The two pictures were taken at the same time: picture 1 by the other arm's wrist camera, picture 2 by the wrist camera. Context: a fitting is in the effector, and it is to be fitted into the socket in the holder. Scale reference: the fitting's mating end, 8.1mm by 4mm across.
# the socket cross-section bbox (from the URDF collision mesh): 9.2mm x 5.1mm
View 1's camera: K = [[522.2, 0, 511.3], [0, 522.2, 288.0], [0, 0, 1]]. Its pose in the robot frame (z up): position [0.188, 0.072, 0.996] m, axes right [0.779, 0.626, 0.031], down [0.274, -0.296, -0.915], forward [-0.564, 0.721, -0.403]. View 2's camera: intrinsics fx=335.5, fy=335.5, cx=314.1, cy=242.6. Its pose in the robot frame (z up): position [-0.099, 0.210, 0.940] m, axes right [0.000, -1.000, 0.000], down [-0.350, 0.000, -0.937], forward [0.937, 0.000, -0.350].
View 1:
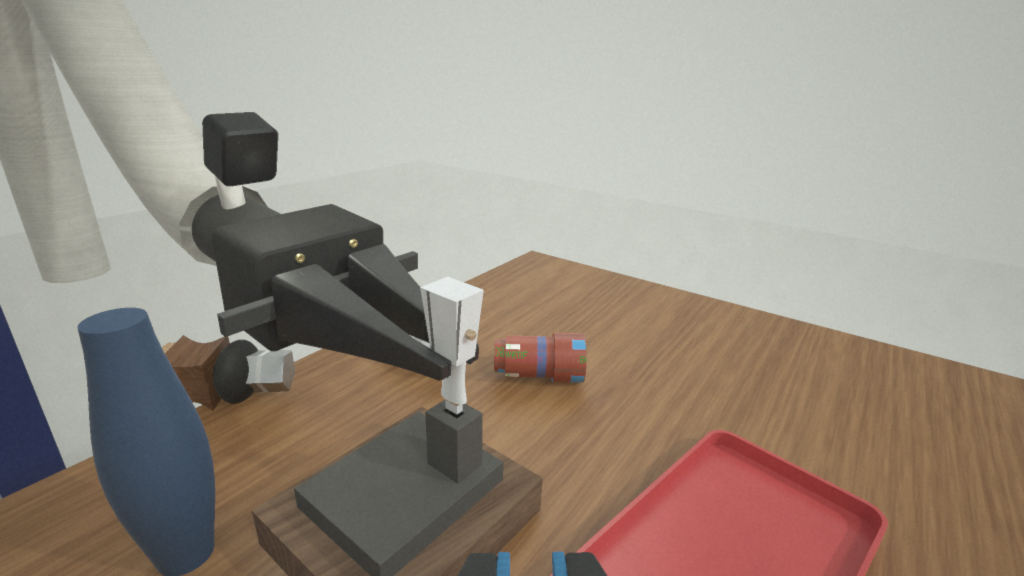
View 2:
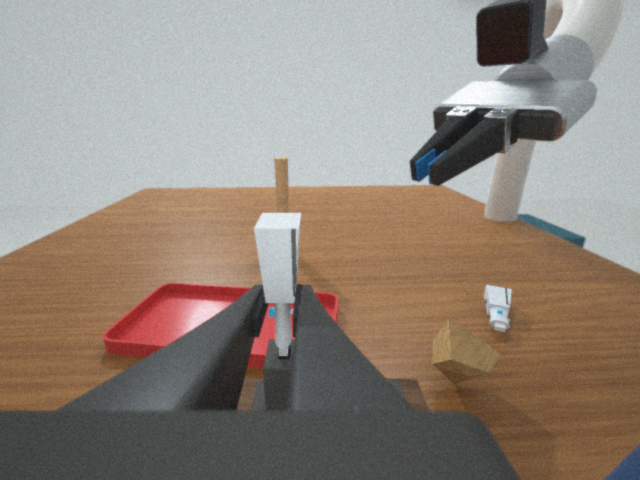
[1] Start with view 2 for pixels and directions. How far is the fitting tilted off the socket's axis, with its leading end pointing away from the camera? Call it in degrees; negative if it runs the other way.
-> 0
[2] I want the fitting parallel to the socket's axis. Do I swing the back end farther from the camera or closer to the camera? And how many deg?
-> 0 deg
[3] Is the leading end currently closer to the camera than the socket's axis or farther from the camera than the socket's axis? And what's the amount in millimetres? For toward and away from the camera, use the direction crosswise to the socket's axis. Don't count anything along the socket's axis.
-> 0.1 mm closer
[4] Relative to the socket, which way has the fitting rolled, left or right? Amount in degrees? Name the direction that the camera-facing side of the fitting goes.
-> 0 deg
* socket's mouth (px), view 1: [453, 411]
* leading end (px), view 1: [454, 409]
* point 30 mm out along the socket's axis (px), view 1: [453, 360]
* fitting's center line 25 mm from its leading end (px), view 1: [453, 366]
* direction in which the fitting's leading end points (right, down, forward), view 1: [-0.03, 0.91, 0.40]
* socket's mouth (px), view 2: [284, 352]
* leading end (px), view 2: [284, 350]
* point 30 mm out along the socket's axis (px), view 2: [282, 298]
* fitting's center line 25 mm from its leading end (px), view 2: [282, 306]
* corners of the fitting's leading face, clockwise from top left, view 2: [280, 345], [288, 345], [287, 356], [279, 356]
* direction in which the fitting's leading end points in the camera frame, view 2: [0.00, 0.94, 0.35]
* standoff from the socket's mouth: 1.2 mm
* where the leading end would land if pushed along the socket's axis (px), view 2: [284, 352]
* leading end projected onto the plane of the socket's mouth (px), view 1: [454, 411]
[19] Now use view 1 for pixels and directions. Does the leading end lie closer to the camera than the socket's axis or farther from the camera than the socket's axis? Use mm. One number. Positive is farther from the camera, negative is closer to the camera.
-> +0.3
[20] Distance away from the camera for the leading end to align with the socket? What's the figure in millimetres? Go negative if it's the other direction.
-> -0.3
